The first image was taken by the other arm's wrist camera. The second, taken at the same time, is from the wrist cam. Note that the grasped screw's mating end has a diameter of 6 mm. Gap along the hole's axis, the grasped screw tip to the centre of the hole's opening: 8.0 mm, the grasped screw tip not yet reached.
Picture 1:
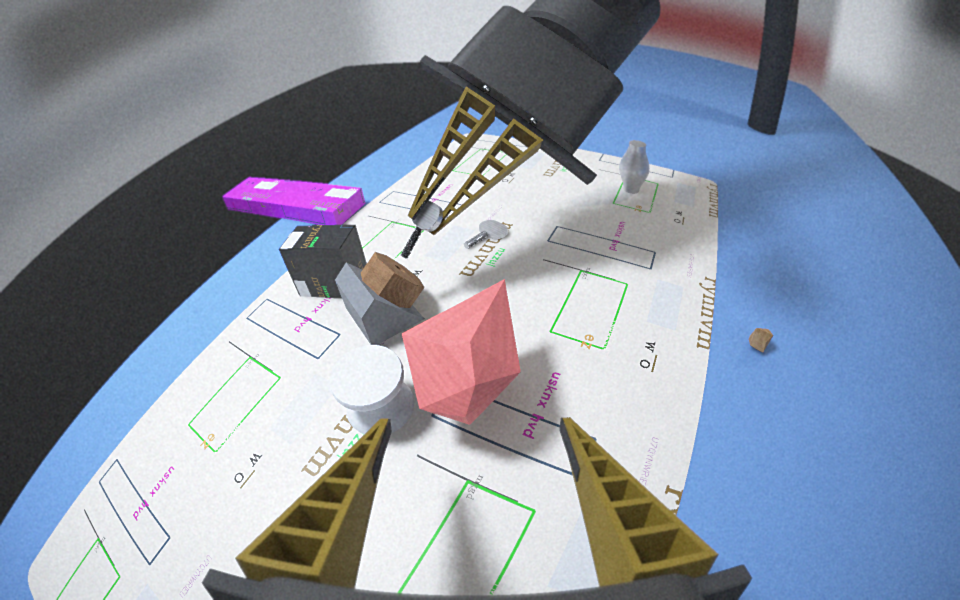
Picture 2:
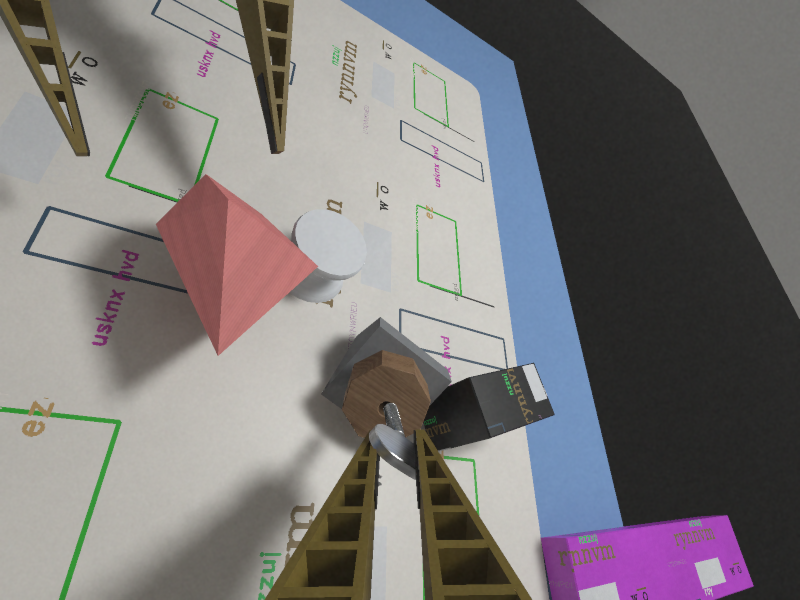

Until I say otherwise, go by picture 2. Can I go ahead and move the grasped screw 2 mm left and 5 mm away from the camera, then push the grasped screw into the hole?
Not yet. Swing the grasped screw's back end 6° left, pivoting on its tip. Then make that move, and push it straight in.
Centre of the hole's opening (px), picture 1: [400, 268]
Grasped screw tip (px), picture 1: [403, 257]
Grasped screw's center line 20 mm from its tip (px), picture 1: [419, 228]
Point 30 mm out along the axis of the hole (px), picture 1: [427, 229]
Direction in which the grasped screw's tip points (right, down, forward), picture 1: [-0.50, 0.86, 0.13]
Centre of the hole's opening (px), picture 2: [386, 409]
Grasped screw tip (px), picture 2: [390, 408]
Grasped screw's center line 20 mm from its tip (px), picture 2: [396, 436]
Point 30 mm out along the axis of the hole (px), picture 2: [386, 451]
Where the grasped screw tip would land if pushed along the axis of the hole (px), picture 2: [390, 399]
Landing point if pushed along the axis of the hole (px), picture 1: [396, 267]
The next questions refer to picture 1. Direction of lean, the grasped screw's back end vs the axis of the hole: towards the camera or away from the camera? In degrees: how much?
1° away
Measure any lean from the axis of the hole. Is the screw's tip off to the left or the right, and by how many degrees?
The right, 6°
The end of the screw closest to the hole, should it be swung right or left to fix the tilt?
It should be swung left.
